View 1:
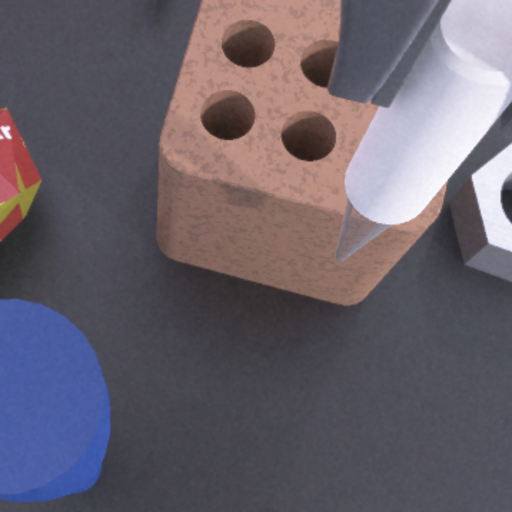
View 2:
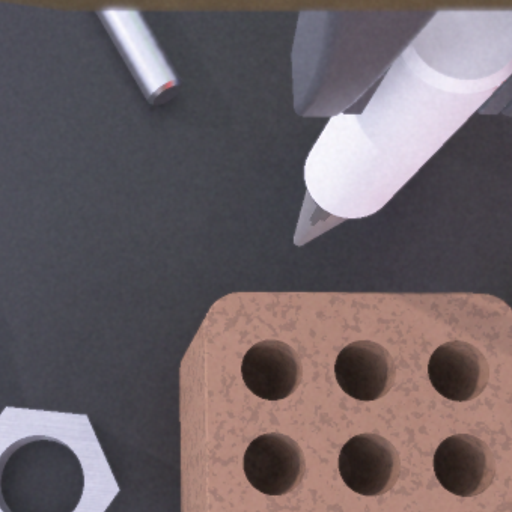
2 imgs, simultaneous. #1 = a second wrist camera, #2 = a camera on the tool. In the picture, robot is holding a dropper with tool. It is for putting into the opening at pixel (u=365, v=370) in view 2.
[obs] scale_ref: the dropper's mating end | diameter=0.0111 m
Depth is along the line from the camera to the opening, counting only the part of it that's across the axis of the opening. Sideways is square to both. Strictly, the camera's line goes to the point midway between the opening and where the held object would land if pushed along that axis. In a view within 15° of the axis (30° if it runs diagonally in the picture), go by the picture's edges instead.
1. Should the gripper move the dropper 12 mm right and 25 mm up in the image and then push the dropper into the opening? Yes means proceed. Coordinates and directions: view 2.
No. That move goes the wrong way. Shift the dropper 12 mm right and 25 mm down in the image. Then guide it straight in.
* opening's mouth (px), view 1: [308, 135]
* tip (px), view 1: [340, 255]
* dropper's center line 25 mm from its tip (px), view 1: [372, 206]
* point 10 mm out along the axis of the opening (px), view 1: [318, 111]
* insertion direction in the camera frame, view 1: [-0.01, 0.23, 0.97]
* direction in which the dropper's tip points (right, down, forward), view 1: [0.00, 0.23, 0.97]
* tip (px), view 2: [299, 240]
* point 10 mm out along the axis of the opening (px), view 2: [381, 362]
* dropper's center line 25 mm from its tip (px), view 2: [333, 195]
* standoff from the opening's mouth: 2 mm
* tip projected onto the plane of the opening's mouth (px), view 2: [297, 242]
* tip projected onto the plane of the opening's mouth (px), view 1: [338, 258]
